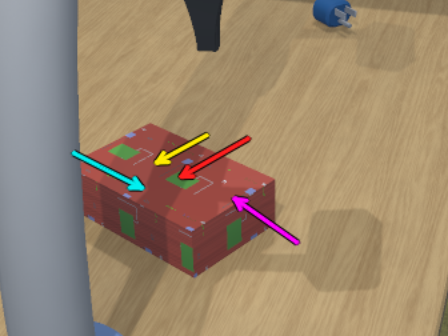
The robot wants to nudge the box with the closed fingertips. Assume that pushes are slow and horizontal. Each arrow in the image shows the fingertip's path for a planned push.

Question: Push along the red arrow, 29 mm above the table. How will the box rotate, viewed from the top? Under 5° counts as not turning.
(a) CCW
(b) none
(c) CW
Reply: b
